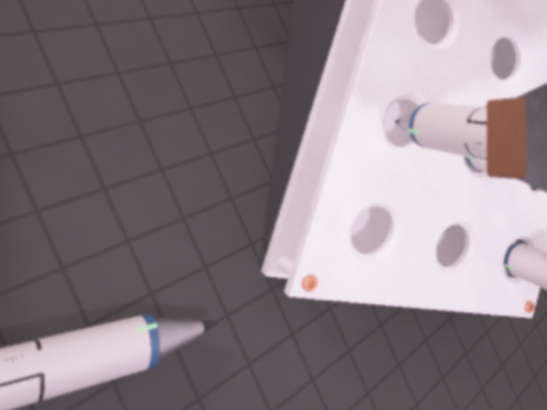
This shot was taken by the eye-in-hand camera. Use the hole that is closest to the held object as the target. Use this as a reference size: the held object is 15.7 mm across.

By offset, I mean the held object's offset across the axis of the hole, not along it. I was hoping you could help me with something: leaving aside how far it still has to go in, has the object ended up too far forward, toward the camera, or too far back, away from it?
forward
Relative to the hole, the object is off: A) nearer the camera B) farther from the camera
A
